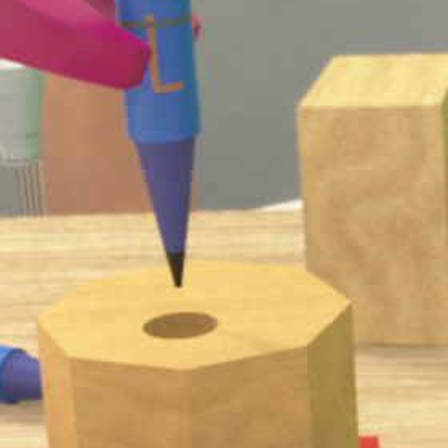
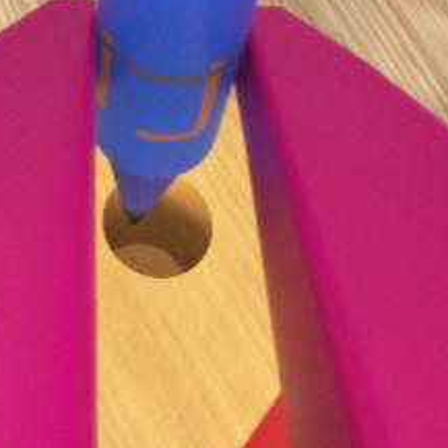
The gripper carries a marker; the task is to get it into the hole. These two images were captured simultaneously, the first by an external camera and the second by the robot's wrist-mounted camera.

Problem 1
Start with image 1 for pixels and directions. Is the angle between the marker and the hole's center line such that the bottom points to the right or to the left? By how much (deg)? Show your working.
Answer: Bottom at (178, 287)
50 mm back along its center line: (156, 46)
If it were straight, that would be at (159, 46)
The difference has a component of 2.3 px to the left
At about 5.12 px/mm, that's 2.3 / 5.12 = 0.4 mm
Its top leans asin(0.4 / 50) = 0° that way
Final answer: 0°

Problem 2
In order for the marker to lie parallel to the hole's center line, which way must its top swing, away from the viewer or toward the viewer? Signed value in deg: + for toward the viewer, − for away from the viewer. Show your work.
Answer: If it were straight, the marker would be seen about 71° from end-on
It's seen about 71° from end-on
Its top leans 71 - 71 = 0°
Final answer: 0

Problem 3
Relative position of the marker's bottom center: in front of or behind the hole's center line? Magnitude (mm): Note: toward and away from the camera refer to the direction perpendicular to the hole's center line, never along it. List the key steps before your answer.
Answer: Image 1: bottom at (178, 287), hole at (180, 325)
Image 2: bottom at (133, 219), hole at (157, 223)
Let g be the gap along the axis, d the offset away from image 1's camera, and s the offset to the right in image 1
s ≈ 0.2 mm
In image 1 it looks 7.8 mm out along the axis: 0.94 g + 0.35 d = 7.8
In image 2 it looks -0.5 mm out along the axis: 0.37 g - 0.68 d + 0.64 s = -0.5
Solving: g = 6.6 mm, d = 4.5 mm
Final answer: Behind, 4.5 mm
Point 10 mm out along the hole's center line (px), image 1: (176, 278)
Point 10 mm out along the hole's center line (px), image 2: (163, 195)
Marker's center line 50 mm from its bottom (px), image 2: (167, 40)
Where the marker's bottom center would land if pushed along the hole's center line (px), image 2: (130, 237)
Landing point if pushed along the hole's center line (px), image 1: (181, 317)

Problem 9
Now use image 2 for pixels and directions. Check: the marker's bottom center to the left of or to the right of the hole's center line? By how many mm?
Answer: Left, 3.3 mm

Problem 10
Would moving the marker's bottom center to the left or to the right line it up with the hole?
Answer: Right
